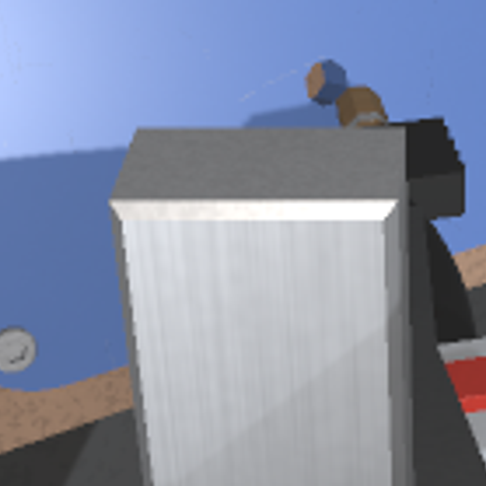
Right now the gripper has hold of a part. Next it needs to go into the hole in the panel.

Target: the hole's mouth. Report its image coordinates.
(326, 82)
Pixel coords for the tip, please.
(357, 104)
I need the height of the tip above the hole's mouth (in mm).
3.6
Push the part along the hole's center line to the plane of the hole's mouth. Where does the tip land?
(343, 100)
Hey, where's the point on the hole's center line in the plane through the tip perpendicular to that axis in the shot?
(340, 85)
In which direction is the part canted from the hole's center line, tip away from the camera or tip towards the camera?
away
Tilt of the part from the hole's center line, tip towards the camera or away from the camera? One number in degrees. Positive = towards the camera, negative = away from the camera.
-8
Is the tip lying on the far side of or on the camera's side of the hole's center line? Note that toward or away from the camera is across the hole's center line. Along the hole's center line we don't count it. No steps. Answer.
far side
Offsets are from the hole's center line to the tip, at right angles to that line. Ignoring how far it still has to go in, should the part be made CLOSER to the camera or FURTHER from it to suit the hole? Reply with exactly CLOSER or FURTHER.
CLOSER
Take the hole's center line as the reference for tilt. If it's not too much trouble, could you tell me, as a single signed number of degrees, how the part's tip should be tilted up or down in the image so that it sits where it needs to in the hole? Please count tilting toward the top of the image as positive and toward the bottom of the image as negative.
-25°
